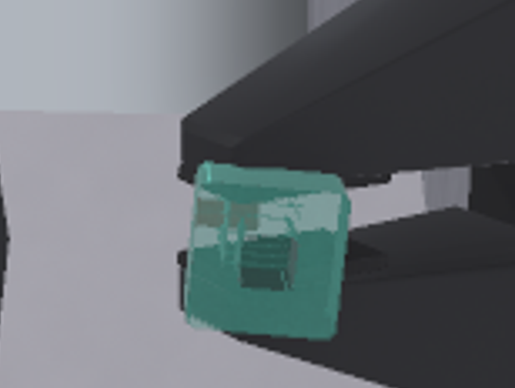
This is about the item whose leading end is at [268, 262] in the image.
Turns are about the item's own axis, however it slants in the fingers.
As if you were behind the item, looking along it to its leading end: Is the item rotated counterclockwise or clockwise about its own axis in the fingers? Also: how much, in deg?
counterclockwise, 5°
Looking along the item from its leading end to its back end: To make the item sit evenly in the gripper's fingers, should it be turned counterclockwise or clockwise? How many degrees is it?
counterclockwise, 5°
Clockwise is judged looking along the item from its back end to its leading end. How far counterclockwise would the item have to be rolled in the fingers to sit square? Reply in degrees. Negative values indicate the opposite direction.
-5
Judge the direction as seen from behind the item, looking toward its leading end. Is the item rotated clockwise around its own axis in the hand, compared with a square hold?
no
